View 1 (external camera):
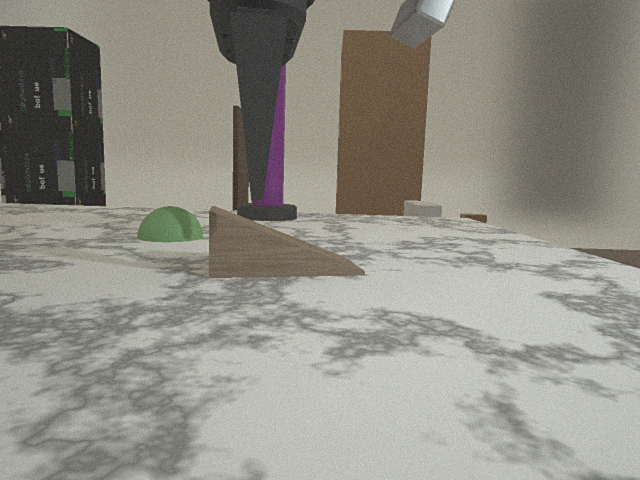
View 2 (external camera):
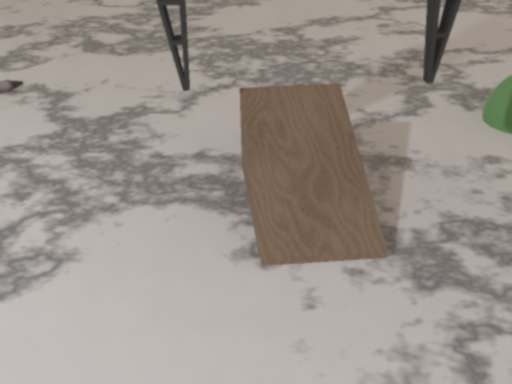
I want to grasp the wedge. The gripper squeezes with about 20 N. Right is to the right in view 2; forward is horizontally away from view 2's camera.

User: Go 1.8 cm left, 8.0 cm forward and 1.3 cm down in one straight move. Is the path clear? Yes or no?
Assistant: Yes
